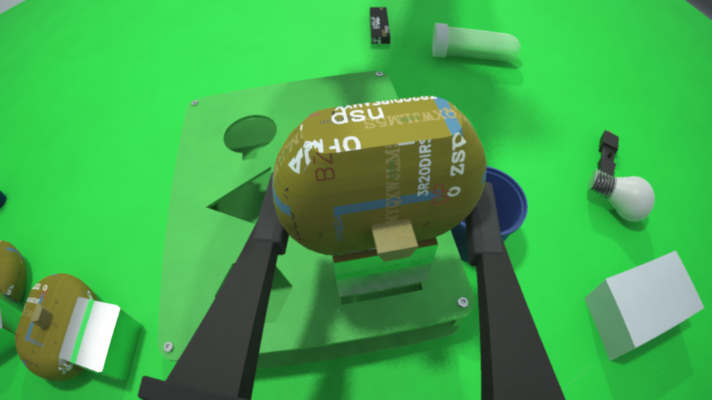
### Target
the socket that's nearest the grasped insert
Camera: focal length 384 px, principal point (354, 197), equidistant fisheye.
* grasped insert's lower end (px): (377, 263)
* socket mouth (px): (376, 272)
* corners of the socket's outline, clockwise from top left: (332, 254), (408, 241), (422, 289), (341, 304)
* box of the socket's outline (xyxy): [332, 241, 422, 304]
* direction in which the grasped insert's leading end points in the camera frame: [0.03, 0.60, 0.80]
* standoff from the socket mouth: 12 mm
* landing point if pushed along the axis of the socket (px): (376, 277)
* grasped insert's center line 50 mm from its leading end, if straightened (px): (382, 176)
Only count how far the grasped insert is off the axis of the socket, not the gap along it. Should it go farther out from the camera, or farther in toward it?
Farther out from the camera, 2 mm.
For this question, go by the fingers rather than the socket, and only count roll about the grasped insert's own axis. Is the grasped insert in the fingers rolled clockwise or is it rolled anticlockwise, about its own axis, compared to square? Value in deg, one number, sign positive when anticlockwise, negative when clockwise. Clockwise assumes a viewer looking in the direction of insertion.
15.2
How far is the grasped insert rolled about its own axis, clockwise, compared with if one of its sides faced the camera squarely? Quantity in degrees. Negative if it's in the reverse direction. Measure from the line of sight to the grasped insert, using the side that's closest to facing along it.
-14.5
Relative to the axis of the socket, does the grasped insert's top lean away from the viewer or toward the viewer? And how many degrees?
away, 0.1 degrees
